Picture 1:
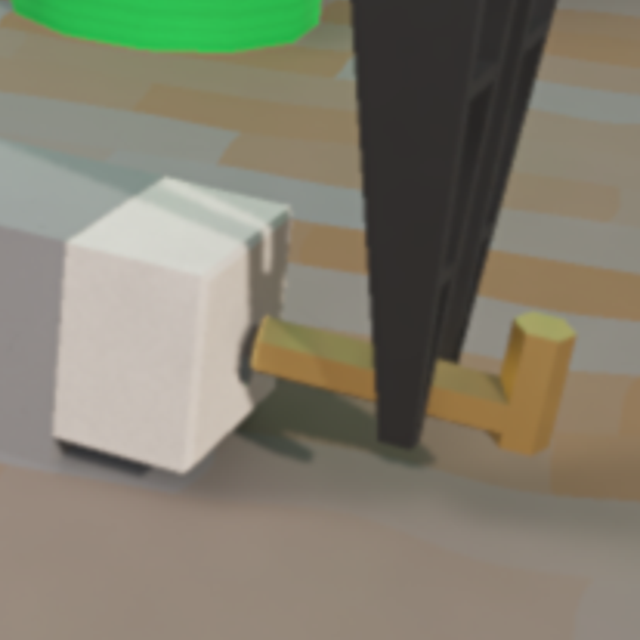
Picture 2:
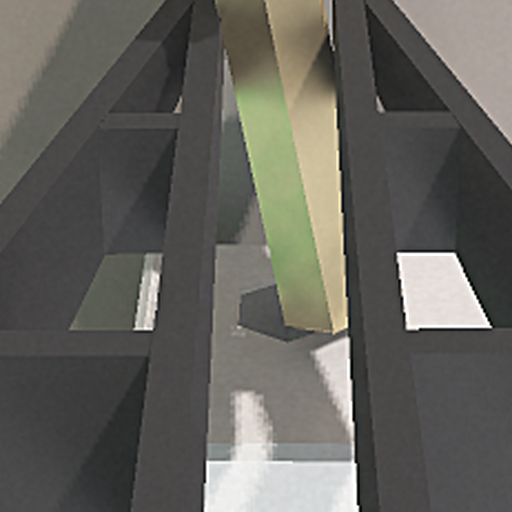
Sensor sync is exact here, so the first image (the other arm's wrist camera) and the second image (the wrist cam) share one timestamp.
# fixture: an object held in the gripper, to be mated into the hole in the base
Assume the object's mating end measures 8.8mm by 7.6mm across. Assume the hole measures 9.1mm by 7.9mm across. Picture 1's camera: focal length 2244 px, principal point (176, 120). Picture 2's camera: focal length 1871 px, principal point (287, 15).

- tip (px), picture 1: (258, 343)
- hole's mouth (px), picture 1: (250, 355)
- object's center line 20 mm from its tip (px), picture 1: (398, 379)
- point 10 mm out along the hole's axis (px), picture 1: (316, 372)
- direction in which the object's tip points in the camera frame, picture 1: [-0.96, -0.23, 0.17]
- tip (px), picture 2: (333, 309)
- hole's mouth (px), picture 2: (287, 306)
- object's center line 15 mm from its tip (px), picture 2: (298, 138)
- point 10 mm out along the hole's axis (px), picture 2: (287, 200)
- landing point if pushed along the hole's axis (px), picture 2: (333, 334)
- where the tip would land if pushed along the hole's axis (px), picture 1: (243, 339)
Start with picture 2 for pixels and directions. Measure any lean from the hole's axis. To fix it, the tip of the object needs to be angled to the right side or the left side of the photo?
It needs to be angled to the left side.
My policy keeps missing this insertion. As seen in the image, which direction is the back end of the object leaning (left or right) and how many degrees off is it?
Left, 10.8 degrees
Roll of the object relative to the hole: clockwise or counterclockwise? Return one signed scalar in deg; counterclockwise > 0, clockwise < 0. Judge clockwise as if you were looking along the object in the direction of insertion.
1.0
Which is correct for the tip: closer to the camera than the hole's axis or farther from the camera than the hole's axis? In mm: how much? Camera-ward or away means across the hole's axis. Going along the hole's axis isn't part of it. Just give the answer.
4 mm closer
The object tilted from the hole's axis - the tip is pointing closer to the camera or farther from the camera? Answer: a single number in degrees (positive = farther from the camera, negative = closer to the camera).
-5.2
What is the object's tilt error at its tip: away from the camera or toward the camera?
The tip is off by 5.2° toward the camera.
